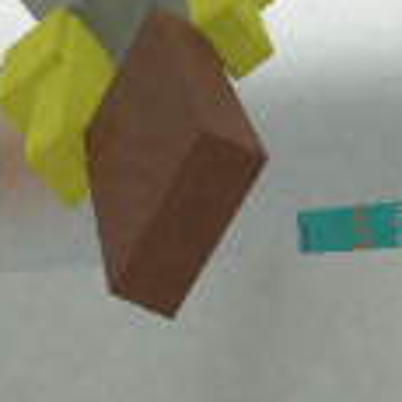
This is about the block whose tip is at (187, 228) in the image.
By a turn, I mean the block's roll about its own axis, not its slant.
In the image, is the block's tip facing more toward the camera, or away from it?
toward
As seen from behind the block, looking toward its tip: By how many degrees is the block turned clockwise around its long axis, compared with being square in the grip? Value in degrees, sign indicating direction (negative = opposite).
+23
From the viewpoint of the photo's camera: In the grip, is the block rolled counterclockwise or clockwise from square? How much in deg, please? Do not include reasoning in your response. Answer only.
23 degrees counterclockwise
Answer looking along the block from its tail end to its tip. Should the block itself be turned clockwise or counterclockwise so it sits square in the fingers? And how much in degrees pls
23 degrees counterclockwise
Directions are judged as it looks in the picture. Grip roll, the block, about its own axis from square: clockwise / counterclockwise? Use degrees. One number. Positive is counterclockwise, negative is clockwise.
+23
